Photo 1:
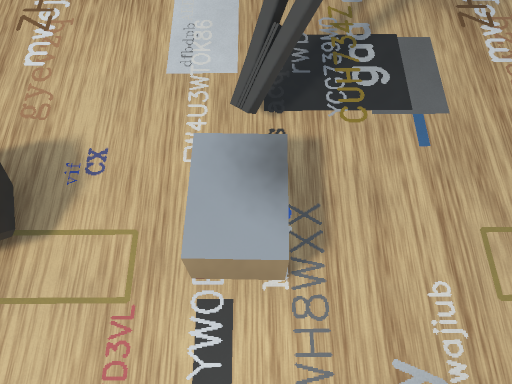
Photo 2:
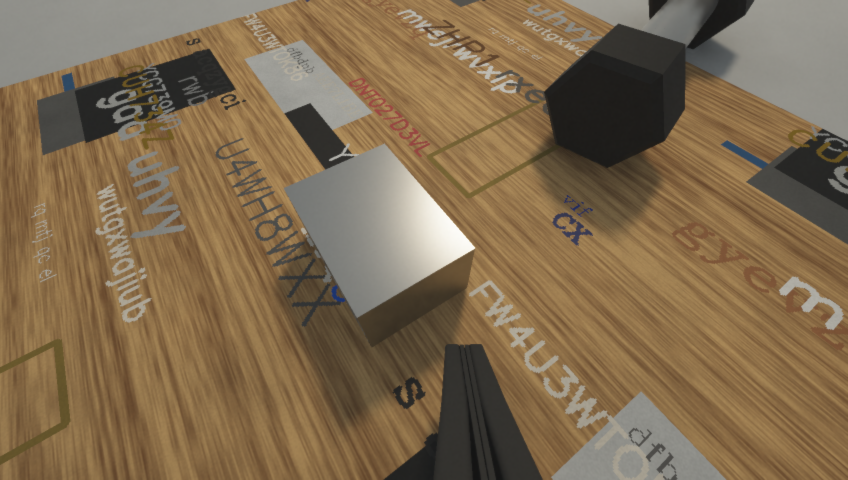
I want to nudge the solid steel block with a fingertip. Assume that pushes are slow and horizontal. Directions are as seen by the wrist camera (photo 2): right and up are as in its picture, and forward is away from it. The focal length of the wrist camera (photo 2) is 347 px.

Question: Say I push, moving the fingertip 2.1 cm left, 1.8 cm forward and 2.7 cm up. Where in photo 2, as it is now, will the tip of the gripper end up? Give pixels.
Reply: (396, 263)

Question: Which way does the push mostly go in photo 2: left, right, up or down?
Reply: up

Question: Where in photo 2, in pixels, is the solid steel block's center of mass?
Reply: (378, 239)

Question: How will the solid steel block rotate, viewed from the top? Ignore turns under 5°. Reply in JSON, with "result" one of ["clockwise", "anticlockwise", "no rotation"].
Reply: {"result": "no rotation"}

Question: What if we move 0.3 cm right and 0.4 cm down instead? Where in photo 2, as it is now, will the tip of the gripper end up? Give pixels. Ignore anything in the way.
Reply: (472, 372)

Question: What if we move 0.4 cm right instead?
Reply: (478, 360)

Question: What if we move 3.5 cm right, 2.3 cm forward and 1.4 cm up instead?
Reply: (554, 298)
